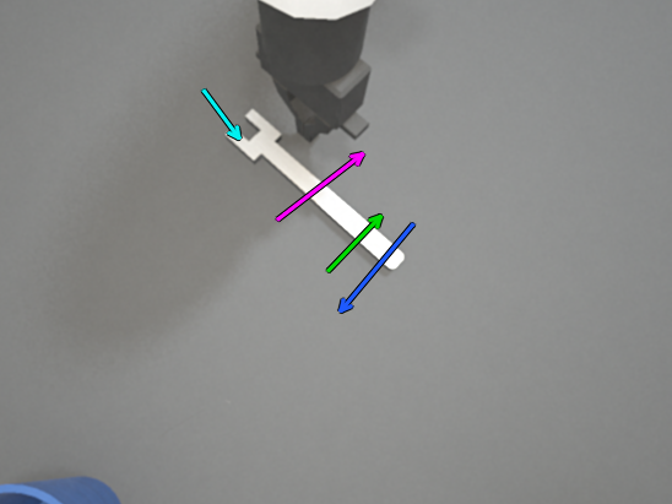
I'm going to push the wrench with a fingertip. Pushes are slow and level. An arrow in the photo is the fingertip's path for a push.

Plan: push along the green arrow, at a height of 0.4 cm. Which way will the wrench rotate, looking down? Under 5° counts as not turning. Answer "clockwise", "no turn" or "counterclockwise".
counterclockwise
